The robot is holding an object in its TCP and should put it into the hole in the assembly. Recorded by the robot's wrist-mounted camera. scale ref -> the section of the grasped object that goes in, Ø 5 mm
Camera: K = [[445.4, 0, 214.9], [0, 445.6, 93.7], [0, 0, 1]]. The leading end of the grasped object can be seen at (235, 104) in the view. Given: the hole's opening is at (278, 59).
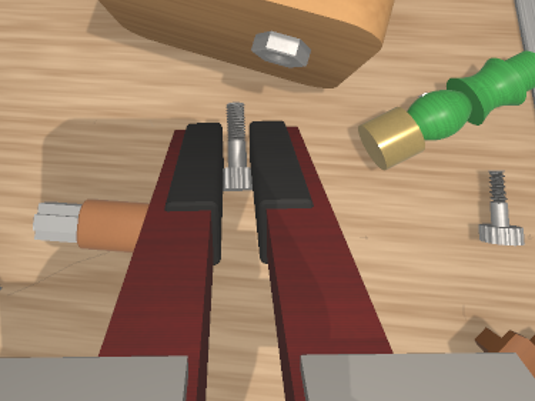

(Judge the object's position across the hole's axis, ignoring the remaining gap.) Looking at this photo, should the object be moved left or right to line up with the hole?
It should be moved right.
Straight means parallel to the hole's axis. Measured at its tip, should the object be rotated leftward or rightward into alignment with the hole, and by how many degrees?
Rightward, 19°
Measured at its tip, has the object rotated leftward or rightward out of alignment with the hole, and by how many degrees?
Leftward, 19°
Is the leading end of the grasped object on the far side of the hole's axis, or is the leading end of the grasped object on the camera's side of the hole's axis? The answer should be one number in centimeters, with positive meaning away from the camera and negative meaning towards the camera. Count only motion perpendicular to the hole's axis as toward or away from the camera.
0.60
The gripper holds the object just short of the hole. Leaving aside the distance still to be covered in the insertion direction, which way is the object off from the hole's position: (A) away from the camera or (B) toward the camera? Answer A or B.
A
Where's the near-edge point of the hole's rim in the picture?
(279, 56)
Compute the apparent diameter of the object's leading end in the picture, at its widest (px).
18 px
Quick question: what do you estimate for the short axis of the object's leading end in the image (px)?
4 px
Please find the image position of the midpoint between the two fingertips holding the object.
(236, 144)
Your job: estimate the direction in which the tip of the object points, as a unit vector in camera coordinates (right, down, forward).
[-0.02, -0.96, 0.27]
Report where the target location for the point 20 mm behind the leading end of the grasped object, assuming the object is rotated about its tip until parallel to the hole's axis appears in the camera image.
(212, 177)
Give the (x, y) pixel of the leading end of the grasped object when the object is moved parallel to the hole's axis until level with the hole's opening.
(250, 56)
